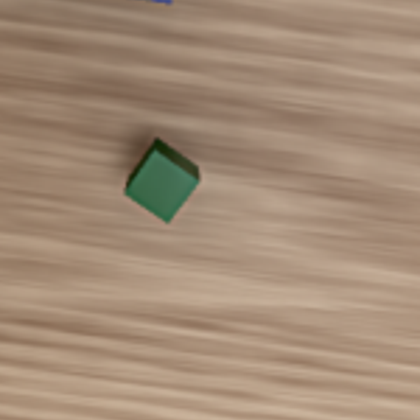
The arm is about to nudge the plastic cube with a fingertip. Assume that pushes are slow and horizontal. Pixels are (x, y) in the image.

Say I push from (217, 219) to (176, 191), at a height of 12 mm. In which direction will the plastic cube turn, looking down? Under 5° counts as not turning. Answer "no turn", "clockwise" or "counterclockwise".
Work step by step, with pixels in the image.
In the image, it goes mostly left.
The center of mass is at (162, 180).
The push's line passes through the center of mass.
Pushing left, through the center of mass, slides it with almost no turn.
Answer: no turn
